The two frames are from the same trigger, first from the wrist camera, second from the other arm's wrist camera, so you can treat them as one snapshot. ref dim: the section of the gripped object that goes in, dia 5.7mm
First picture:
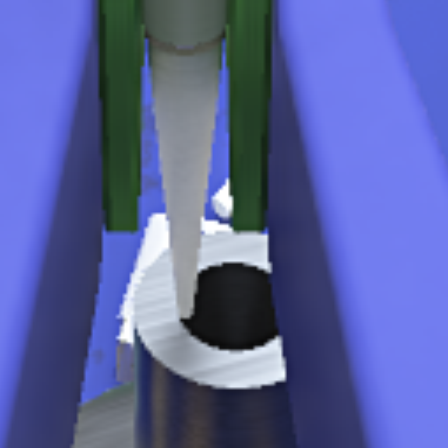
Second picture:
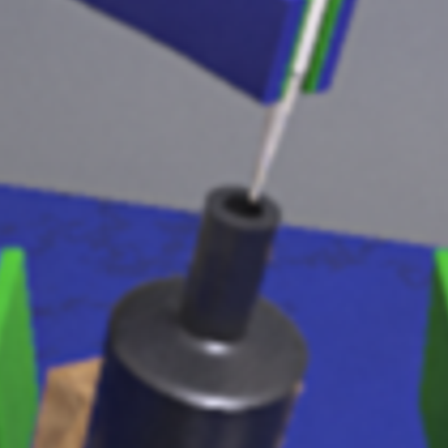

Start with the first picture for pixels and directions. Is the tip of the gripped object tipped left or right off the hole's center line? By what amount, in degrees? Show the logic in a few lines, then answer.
Tip at (185, 312)
20 mm back along its center line: (185, 121)
If it were straight, that would be at (186, 123)
The difference has a component of 1.5 px left
At about 13.91 px/mm, that's 1.5 / 13.91 = 0.1 mm
Its tail end leans asin(0.1 / 20) = 0° that way
Answer: 0°

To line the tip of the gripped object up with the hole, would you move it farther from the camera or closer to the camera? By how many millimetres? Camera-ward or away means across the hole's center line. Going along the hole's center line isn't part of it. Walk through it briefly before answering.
The first picture: tip at (185, 312), hole at (234, 305)
The second picture: tip at (253, 196), hole at (243, 206)
Let g be the gap along the axis, d the offset away from the first picture's camera, and s the offset to the right in the first picture
s ≈ -3.8 mm
In the first picture it looks -0.7 mm out along the axis: 0.66 g + 0.75 d + 0.01 s = -0.7
In the second picture it looks 2.6 mm out along the axis: 0.86 g - 0.32 d - 0.39 s = 2.6
Solving: g = 0.7 mm, d = -1.5 mm
Answer: Farther, 1.5 mm
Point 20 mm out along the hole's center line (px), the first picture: (239, 118)
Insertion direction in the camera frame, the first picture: [-0.01, 0.84, 0.54]
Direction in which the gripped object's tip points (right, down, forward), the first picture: [0.00, 0.84, 0.54]
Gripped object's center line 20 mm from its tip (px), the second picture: (277, 110)
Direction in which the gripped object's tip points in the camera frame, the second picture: [-0.22, 0.82, 0.53]
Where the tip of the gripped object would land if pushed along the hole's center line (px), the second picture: (252, 199)
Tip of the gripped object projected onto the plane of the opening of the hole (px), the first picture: (185, 319)
